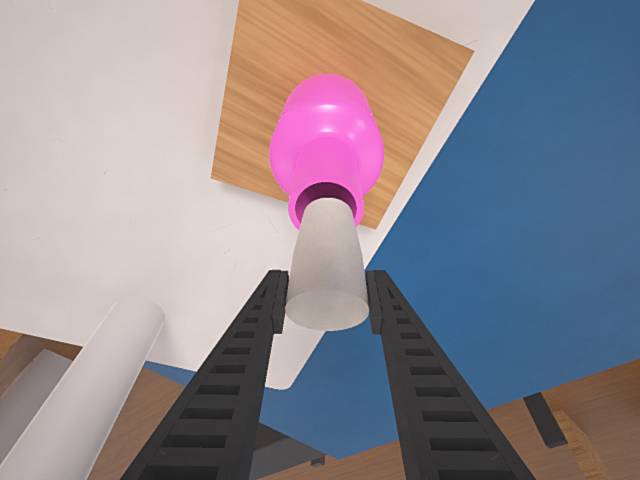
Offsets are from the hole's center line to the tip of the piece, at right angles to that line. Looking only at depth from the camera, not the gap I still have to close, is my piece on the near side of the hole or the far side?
It's on the near side.
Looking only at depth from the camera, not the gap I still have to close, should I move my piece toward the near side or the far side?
Toward the far side.
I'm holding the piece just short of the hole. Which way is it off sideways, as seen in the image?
Right.
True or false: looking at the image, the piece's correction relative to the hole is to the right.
False
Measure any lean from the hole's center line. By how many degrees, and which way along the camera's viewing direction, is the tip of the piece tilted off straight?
12.5° toward the camera
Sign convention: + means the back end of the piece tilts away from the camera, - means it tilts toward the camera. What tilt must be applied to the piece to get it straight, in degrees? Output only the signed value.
-12.5
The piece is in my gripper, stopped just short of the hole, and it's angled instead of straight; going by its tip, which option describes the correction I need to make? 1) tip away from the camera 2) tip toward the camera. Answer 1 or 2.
1
